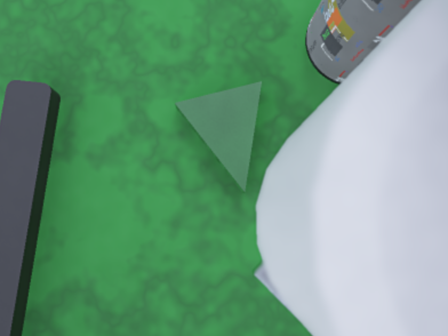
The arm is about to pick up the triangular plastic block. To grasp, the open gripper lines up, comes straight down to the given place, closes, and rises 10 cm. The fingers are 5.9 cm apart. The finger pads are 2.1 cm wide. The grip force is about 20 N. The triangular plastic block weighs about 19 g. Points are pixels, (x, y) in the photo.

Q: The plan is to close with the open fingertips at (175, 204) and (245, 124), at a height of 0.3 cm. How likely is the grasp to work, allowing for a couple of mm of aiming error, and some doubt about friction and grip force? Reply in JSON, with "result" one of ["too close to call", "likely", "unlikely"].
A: {"result": "unlikely"}
